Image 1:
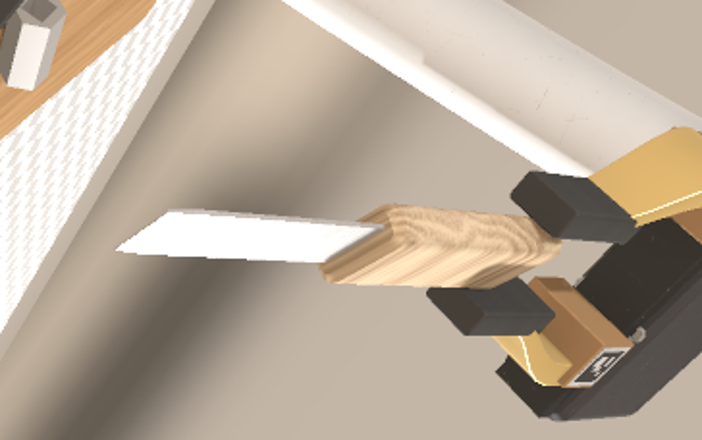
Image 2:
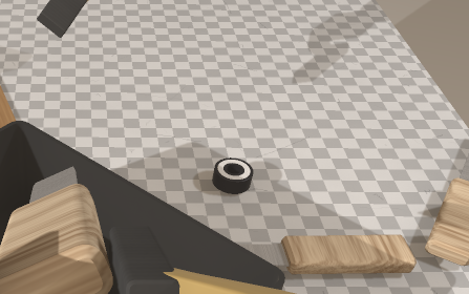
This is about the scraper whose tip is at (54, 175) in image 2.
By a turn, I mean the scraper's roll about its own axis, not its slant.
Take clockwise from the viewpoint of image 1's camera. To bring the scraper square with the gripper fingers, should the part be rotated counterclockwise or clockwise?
counterclockwise
